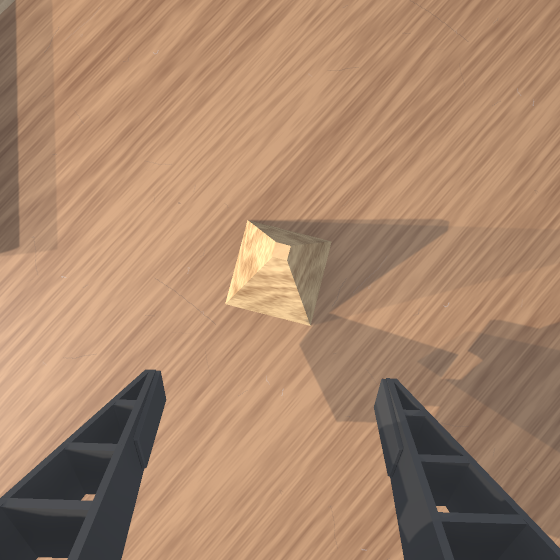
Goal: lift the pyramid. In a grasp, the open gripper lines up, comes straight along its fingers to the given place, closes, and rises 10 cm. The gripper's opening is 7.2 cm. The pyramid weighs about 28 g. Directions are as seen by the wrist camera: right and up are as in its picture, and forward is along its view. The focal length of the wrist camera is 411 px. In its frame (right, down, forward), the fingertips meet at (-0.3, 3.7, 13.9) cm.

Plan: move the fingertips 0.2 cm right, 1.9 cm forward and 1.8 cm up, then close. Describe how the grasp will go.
The fingers miss it, and close on air.
